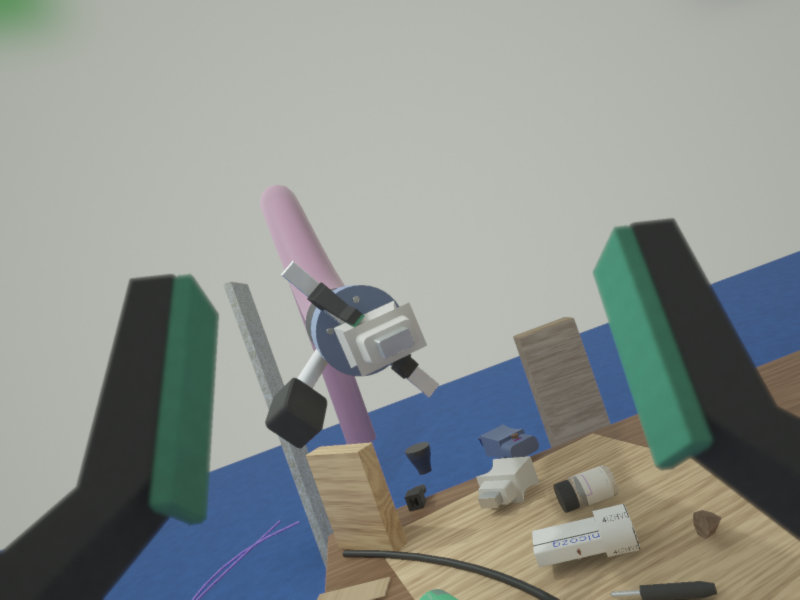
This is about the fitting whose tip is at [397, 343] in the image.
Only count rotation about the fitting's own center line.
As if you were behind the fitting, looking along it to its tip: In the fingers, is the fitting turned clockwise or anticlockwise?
anticlockwise

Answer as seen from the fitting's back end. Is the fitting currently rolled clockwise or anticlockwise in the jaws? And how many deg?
26° anticlockwise

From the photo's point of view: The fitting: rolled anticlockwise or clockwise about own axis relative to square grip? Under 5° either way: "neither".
clockwise
